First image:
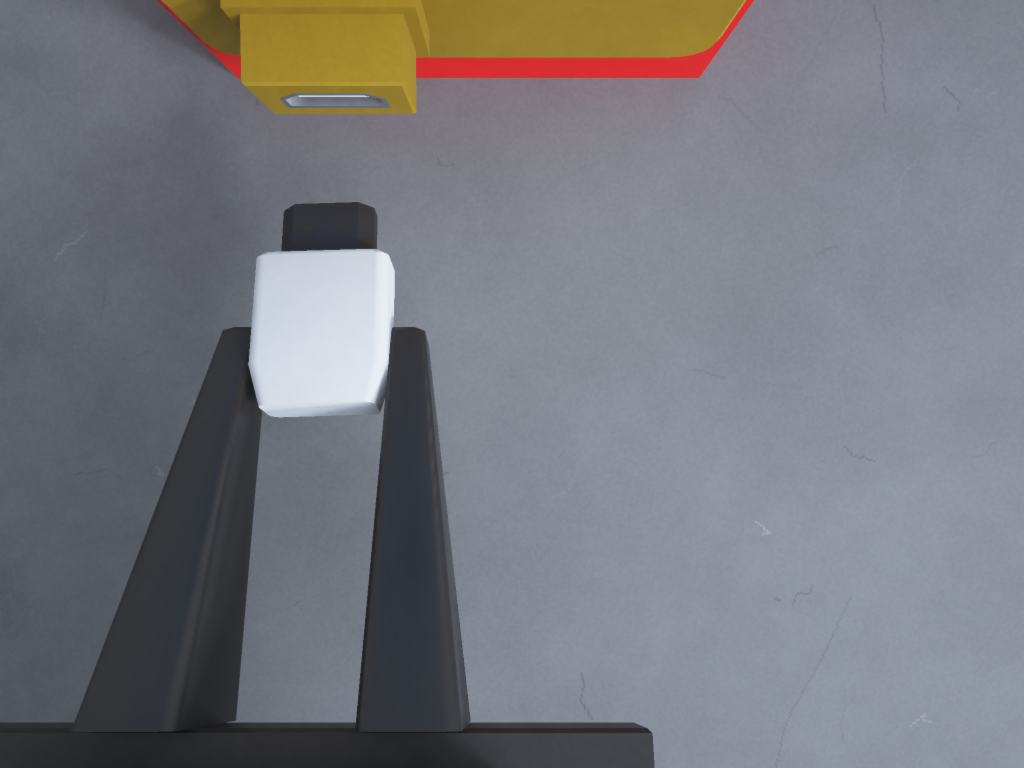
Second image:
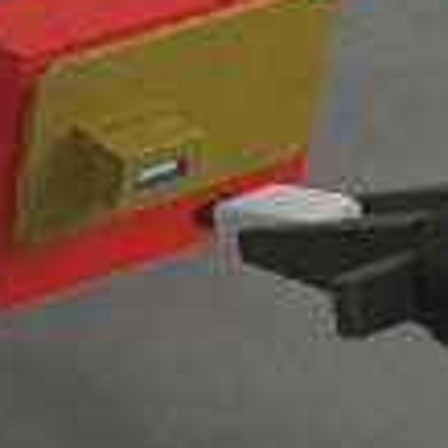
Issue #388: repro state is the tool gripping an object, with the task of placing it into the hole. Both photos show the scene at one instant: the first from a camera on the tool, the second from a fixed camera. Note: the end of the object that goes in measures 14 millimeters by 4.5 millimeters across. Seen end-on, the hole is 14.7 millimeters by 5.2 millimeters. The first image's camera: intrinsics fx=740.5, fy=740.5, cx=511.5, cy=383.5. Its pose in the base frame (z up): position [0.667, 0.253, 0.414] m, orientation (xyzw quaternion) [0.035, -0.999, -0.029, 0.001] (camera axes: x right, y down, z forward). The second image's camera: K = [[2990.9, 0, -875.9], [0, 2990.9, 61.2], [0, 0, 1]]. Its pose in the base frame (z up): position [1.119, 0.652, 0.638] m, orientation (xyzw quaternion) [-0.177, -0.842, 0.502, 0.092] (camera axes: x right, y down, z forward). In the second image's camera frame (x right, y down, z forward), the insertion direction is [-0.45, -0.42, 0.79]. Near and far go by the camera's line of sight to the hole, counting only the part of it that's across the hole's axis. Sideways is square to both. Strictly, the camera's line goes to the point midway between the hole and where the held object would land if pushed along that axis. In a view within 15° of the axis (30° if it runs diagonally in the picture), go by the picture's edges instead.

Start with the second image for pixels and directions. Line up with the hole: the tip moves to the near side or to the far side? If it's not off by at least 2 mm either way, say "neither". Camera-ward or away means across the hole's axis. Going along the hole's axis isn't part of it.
neither
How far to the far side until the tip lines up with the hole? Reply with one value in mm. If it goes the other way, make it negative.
0.8
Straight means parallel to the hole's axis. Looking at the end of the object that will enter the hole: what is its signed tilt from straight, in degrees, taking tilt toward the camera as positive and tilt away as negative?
-11°
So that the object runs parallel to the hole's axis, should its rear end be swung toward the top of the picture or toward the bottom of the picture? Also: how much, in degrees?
Down, 17°
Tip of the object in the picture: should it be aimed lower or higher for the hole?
higher
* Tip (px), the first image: (329, 209)
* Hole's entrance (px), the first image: (334, 100)
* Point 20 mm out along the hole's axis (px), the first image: (336, 231)
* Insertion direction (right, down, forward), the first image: [0.00, -1.00, -0.06]
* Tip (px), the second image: (214, 207)
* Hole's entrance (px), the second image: (160, 173)
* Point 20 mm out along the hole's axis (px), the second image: (228, 214)
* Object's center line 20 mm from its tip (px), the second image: (288, 219)
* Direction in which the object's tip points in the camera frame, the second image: [-0.44, -0.08, 0.89]
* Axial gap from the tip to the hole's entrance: 16.7 mm
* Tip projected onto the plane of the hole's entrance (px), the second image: (158, 172)
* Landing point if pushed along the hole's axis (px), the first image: (328, 100)
